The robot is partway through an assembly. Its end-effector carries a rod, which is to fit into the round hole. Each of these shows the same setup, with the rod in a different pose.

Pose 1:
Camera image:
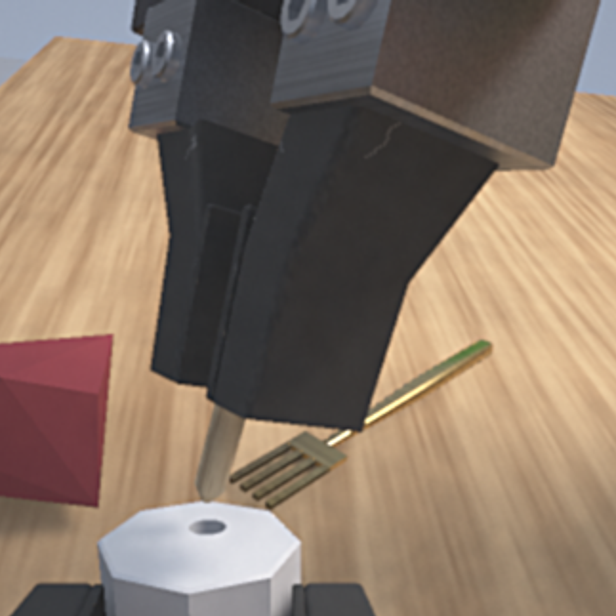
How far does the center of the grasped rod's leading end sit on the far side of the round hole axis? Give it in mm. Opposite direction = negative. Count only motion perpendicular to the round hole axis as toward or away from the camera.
0.0
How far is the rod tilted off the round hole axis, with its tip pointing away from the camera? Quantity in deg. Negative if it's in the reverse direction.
14
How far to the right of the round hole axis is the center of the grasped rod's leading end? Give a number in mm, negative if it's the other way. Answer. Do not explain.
-0.1
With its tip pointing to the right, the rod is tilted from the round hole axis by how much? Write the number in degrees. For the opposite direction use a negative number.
-14
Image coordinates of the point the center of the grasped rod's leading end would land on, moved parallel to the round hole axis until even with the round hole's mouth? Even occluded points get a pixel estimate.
(207, 527)

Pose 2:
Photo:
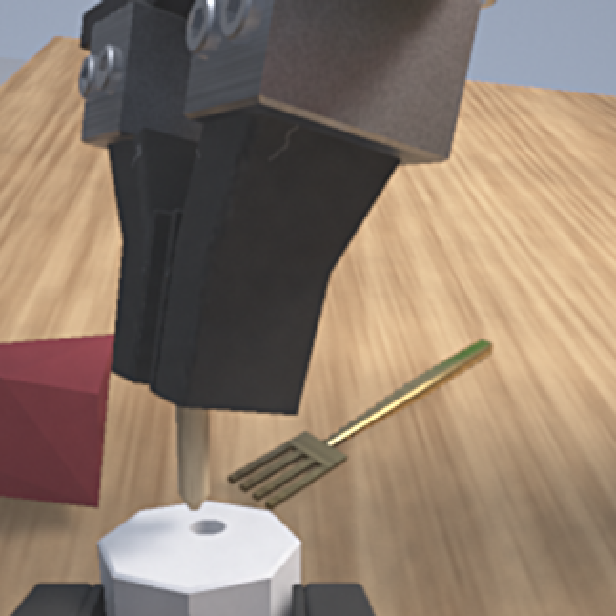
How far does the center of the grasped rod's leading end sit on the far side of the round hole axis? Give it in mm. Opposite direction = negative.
0.7
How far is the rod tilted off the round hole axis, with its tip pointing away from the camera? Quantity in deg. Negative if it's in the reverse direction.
2
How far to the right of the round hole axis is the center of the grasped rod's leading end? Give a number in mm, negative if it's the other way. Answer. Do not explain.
-1.9
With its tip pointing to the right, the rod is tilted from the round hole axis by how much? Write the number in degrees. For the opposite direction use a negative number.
-1
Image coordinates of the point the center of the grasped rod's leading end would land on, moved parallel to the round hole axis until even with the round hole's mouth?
(195, 525)

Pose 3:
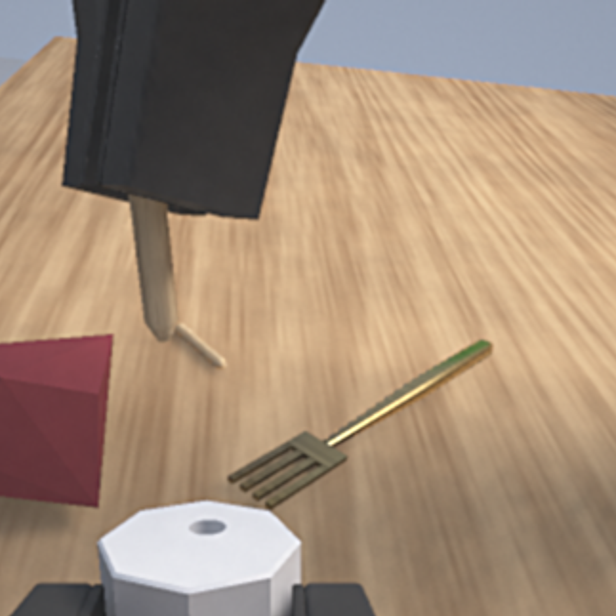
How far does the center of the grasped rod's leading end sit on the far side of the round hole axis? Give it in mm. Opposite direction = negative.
0.9
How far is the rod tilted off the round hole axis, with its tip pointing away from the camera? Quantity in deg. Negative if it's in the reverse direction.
2
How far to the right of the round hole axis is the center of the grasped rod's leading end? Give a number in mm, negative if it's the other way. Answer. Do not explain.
-5.2
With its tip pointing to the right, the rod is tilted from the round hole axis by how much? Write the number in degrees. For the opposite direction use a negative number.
4
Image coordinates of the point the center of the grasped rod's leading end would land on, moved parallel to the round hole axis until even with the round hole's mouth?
(172, 526)

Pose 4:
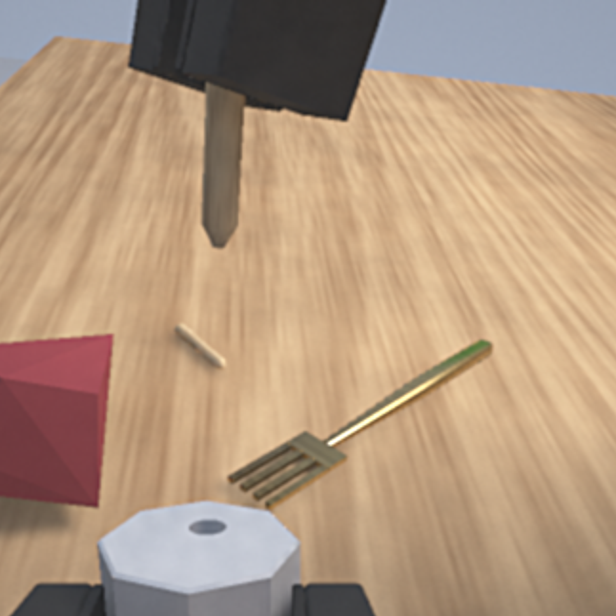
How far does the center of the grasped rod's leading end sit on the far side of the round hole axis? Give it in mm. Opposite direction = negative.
-2.0
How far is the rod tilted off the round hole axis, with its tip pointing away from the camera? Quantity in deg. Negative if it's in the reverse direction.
7
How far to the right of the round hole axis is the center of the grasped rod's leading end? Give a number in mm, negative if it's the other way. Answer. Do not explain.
2.6
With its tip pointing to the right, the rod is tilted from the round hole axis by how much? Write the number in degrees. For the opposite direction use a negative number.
-4
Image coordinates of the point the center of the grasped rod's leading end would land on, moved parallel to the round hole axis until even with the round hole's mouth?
(225, 532)

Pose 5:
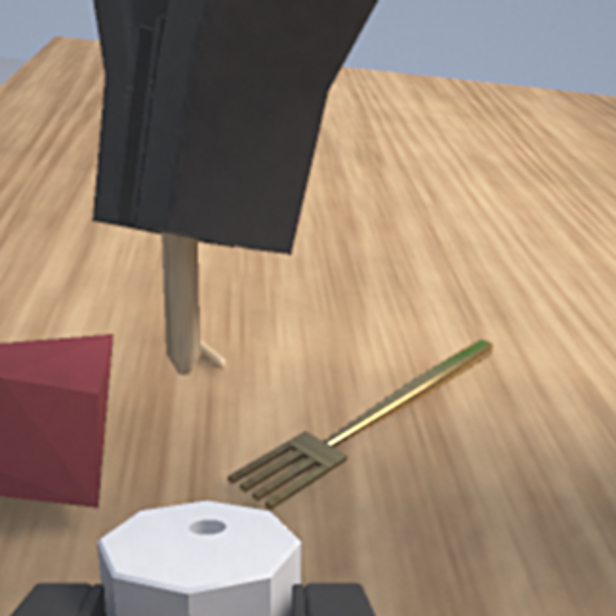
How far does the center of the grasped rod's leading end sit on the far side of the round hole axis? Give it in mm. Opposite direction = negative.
-1.0
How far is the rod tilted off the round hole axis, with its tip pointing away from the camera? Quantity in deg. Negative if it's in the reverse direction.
0
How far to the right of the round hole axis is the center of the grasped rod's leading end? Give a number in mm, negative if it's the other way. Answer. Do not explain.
-2.6
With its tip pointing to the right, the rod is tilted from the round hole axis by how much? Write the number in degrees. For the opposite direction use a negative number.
-1
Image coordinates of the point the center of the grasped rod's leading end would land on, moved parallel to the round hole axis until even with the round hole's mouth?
(190, 530)

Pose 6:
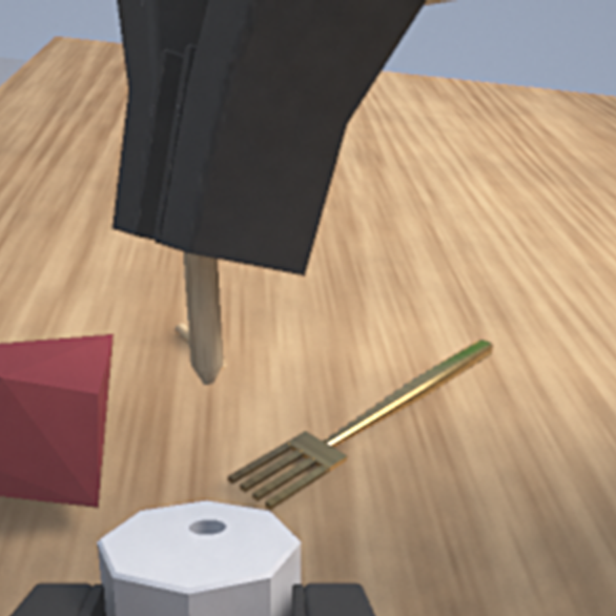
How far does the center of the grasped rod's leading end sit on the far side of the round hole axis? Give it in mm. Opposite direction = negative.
1.9
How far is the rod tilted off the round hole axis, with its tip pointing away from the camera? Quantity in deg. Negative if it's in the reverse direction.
-3
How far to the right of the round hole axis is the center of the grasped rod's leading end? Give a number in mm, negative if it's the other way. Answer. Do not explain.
0.8
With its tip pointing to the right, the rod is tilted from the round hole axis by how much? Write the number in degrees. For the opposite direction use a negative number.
2
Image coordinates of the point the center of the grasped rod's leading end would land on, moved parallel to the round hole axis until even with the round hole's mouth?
(212, 521)

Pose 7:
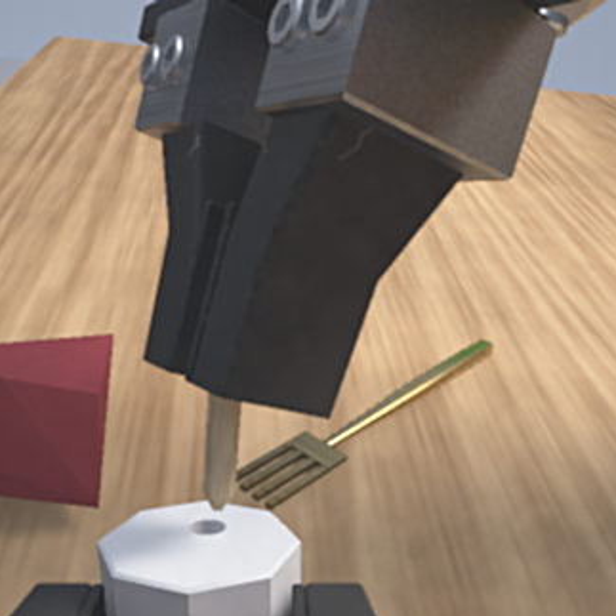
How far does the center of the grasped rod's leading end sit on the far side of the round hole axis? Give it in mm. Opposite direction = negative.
-1.7
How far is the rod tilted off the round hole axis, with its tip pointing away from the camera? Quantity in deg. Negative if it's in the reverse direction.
-2
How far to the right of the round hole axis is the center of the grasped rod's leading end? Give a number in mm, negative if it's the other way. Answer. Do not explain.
1.5
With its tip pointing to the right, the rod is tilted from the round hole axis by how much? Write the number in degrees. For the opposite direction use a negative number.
-5
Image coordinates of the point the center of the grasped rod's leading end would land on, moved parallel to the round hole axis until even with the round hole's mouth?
(217, 531)

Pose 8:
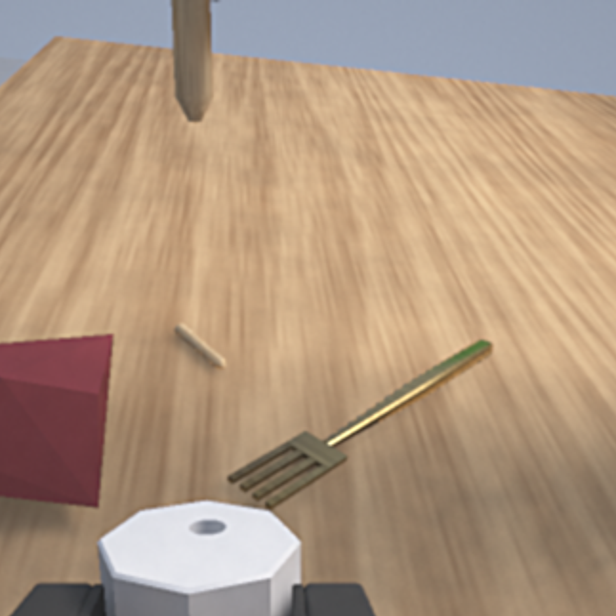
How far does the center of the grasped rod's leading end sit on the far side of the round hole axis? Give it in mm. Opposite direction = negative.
0.0
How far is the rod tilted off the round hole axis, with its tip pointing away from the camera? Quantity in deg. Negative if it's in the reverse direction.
0
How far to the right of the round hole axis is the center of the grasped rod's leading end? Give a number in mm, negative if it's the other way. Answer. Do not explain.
0.0
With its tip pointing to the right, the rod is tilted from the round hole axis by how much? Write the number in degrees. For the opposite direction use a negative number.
0
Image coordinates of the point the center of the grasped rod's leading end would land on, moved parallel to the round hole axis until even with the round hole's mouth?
(207, 527)
